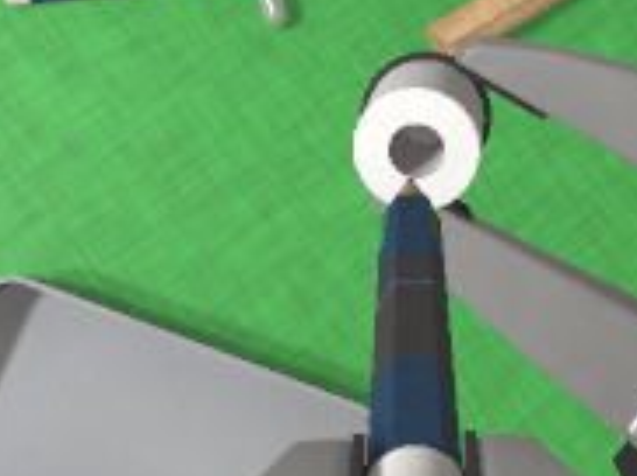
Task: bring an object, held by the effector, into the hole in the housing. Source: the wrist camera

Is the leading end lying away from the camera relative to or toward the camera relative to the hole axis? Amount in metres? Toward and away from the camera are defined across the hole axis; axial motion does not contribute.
Toward, 0.0002 m
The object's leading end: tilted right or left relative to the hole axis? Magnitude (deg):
Left, 5°
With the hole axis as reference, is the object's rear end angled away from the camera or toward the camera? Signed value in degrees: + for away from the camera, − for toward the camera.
-2
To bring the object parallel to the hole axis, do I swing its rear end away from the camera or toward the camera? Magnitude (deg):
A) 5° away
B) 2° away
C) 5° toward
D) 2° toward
B
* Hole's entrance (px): (416, 150)
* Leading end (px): (410, 180)
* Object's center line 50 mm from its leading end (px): (412, 309)
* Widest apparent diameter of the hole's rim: 57 px
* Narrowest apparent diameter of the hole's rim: 54 px
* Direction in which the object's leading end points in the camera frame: [-0.03, -0.17, 0.98]
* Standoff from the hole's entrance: 0.0168 m
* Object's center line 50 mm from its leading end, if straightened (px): (375, 312)
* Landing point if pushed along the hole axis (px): (418, 150)
